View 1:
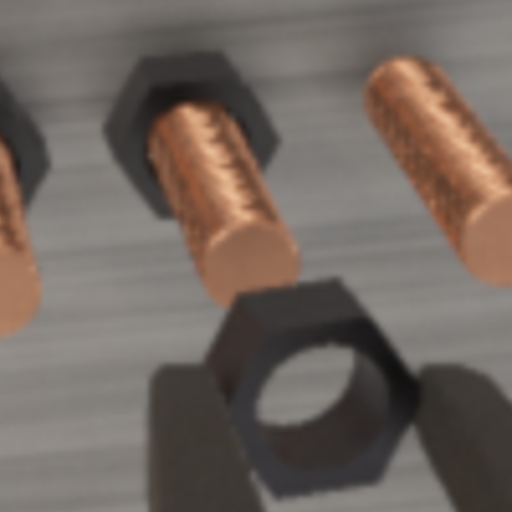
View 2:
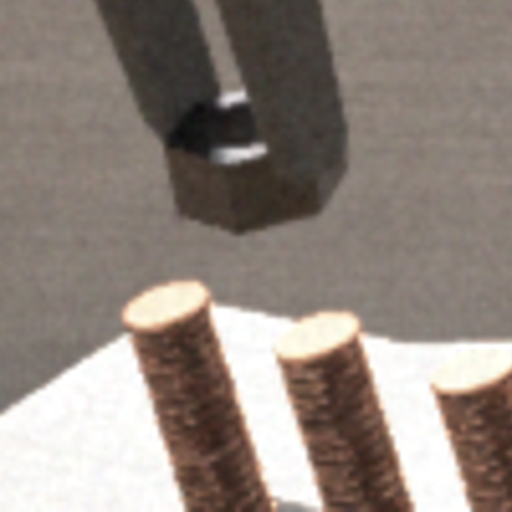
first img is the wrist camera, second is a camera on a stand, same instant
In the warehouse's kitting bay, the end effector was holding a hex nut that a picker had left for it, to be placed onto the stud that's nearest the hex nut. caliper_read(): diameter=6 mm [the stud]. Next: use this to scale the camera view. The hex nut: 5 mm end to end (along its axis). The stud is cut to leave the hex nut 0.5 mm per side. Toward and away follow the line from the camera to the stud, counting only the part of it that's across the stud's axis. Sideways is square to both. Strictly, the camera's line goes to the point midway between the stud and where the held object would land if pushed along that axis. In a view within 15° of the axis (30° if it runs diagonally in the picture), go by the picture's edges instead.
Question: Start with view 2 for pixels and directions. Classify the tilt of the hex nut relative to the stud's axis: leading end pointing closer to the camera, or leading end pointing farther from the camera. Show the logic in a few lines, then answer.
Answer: If it were straight, the hex nut would be seen about 68° from end-on
It's seen about 65° from end-on
Its tail end leans 68 - 65 = 3° closer to the camera, so its leading end points farther from the camera
So: farther
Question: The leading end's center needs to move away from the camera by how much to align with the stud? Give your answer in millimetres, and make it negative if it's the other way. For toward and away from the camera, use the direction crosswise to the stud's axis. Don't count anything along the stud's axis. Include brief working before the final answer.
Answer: View 2: leading end at (263, 196), stud at (315, 334)
View 1: leading end at (290, 364), stud at (250, 268)
Let g be the gap along the axis, d the offset away from view 2's camera, and s the offset to the right in view 2
s ≈ -0.5 mm
In view 2 it looks 9.1 mm out along the axis: 0.92 g + 0.39 d = 9.1
In view 1 it looks 5.4 mm out along the axis: 0.49 g - 0.71 d - 0.51 s = 5.4
Solving: g = 10.0 mm, d = -0.3 mm
So: +0.3
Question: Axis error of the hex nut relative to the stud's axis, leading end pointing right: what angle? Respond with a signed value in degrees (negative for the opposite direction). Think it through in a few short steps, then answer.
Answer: Leading end at (263, 196)
10 mm back along its center line: (234, 51)
If it were straight, that would be at (218, 52)
The difference has a component of 15.8 px right
At about 16.15 px/mm, that's 15.8 / 16.15 = 1.0 mm
Its tail end leans asin(1.0 / 10) = 6° that way, so its leading end points left
So: -6
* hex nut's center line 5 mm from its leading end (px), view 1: (322, 408)
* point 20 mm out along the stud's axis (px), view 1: (335, 456)
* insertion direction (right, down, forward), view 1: [-0.02, -0.30, 0.95]
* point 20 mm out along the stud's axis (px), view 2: (224, 47)
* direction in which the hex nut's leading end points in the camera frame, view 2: [0.18, 0.94, 0.29]
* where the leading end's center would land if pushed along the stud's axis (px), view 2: (308, 339)
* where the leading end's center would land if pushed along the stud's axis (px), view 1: (251, 277)
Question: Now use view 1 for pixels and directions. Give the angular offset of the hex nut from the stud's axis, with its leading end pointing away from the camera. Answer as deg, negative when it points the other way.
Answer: 0
